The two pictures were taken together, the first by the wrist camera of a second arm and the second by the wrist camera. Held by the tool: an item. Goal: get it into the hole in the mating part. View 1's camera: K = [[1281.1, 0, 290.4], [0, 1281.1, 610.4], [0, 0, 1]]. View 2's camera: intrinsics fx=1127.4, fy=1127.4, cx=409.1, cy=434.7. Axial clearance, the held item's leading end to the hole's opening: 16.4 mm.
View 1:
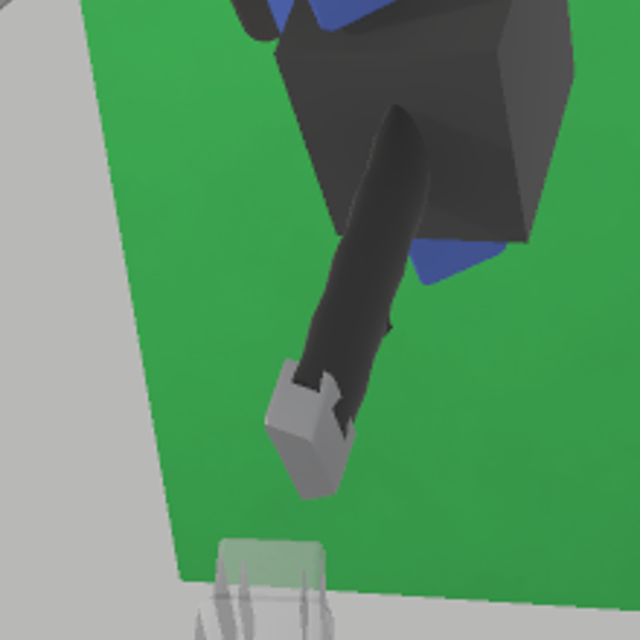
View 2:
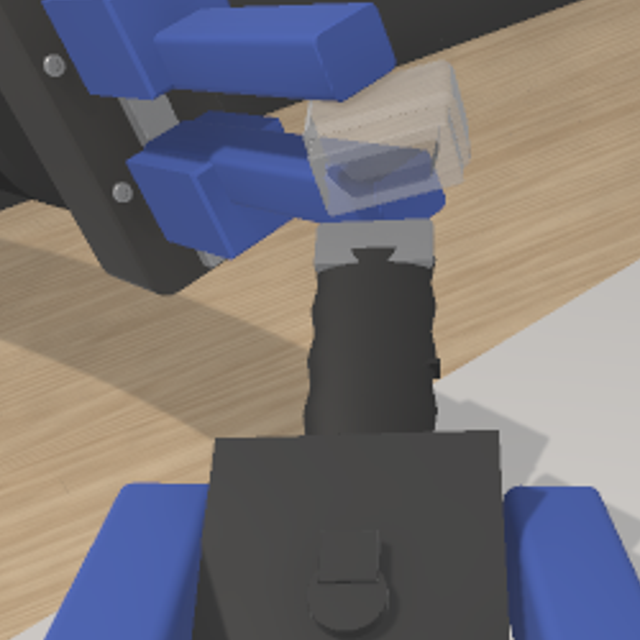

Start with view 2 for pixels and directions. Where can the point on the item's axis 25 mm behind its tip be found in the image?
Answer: [372, 351]

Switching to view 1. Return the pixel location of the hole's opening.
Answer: [277, 589]

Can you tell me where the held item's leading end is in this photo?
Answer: [303, 466]

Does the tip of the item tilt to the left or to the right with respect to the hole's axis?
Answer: Left

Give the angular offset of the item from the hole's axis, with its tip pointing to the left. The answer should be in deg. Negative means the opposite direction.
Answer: +12.1

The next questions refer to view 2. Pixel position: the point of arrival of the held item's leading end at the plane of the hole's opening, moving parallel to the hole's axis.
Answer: [378, 185]

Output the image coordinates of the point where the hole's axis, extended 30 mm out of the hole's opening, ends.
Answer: [383, 264]

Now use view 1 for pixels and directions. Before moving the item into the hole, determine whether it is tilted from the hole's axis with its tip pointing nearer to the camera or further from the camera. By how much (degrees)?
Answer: 5.2° further

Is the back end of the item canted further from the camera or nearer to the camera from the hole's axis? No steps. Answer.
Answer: Nearer

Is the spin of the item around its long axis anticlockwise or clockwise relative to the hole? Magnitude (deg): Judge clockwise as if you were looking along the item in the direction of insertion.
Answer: 12.4° clockwise

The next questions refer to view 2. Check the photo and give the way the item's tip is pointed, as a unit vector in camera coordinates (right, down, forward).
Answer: [0.01, -0.80, 0.60]

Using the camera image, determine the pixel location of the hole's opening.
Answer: [386, 171]

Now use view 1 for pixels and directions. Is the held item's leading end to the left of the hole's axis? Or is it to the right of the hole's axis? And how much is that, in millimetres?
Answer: 1.8 mm right

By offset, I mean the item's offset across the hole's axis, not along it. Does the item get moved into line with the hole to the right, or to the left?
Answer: left

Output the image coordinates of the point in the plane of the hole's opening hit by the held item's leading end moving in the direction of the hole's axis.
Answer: [293, 581]

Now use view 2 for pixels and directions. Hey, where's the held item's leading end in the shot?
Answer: [376, 233]

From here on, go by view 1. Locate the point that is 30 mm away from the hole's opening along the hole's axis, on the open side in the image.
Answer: [295, 388]

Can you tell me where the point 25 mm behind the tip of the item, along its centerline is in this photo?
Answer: [356, 306]

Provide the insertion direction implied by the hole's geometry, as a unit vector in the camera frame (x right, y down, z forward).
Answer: [-0.08, 0.89, -0.45]

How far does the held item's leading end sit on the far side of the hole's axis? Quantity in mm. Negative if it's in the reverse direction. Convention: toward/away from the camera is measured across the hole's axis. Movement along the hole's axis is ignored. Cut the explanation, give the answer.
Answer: -2.3

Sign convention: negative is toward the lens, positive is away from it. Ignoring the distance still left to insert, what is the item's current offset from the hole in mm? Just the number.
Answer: -2.3
